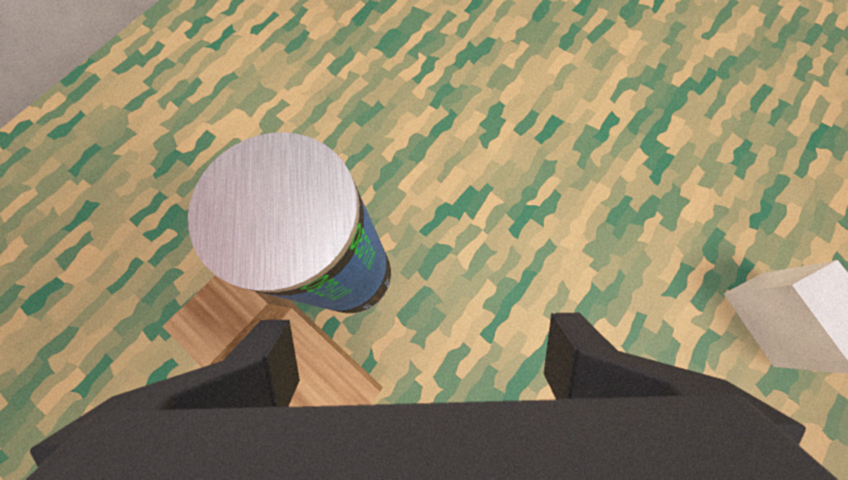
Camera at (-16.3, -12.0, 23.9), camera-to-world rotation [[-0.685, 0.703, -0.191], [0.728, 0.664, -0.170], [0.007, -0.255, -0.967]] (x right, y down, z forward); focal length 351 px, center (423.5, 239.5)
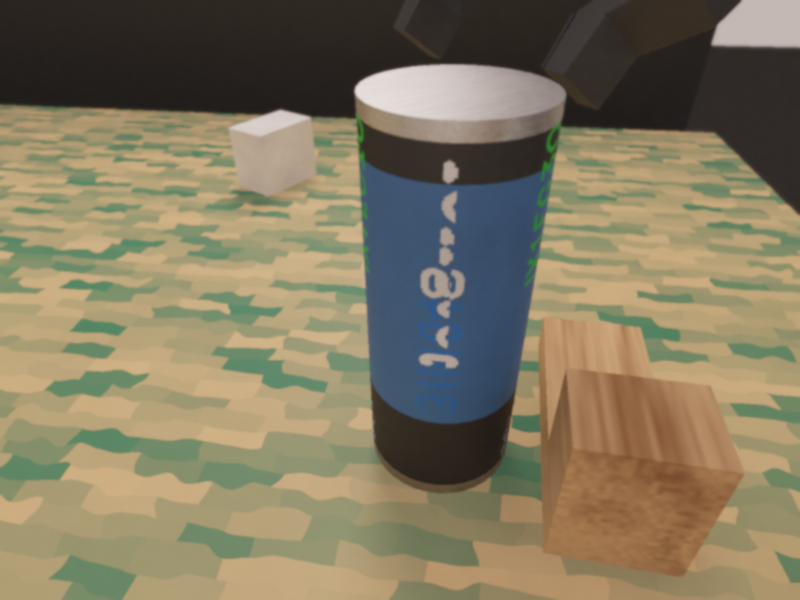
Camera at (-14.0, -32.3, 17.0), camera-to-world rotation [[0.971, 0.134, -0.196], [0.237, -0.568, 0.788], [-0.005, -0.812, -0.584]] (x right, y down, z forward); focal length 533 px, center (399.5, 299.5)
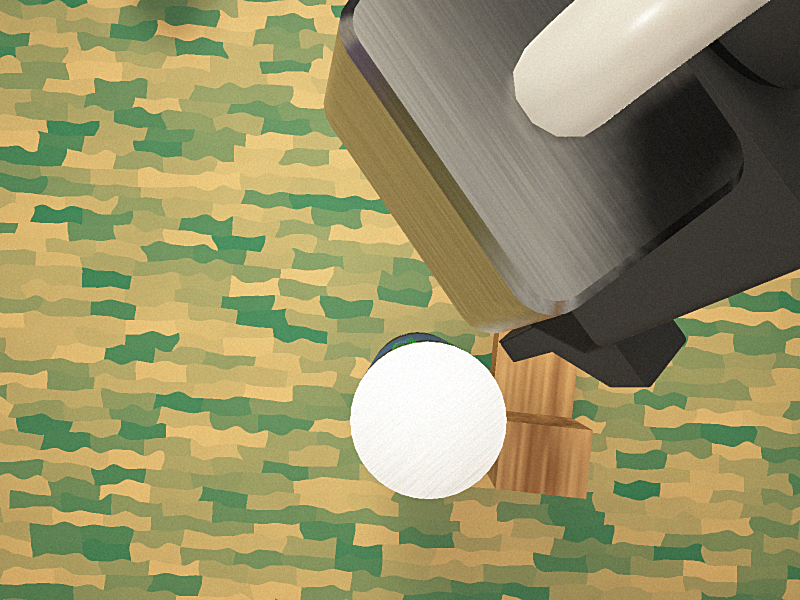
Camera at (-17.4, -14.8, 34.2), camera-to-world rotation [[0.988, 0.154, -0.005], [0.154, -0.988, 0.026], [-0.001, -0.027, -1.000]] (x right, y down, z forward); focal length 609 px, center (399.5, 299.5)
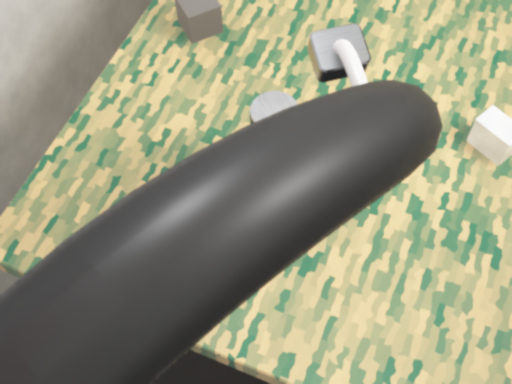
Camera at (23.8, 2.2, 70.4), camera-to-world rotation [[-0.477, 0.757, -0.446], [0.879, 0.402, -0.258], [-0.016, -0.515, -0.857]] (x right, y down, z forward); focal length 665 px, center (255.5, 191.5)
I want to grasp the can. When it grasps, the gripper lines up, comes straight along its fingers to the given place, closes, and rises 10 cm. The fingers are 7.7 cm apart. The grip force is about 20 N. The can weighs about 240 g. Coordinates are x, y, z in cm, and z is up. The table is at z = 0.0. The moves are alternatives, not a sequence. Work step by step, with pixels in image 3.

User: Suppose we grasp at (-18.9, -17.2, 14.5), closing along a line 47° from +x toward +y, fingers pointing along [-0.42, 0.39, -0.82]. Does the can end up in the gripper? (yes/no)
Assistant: Open fingertips: (246, 458) and (434, 309)
Their height above the table: 14.5 cm
Way in: clear.
Between the pads: nothing. They close 0.5 cm short of it.
Answer: no

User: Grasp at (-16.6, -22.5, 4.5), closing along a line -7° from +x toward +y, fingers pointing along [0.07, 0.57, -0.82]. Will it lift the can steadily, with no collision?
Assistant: Open fingertips: (315, 454) and (468, 498)
Their height above the table: 4.5 cm
Way in: clear.
Between the pads: nothing. They close 1.1 cm to the side of it.
Answer: No.

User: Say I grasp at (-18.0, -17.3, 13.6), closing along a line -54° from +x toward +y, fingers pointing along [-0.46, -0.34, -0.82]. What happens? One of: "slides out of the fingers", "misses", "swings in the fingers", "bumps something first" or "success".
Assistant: Open fingertips: (320, 284) and (424, 488)
Their height above the table: 13.6 cm
Way in: a finger hits the can at (464, 489).
Answer: bumps something first
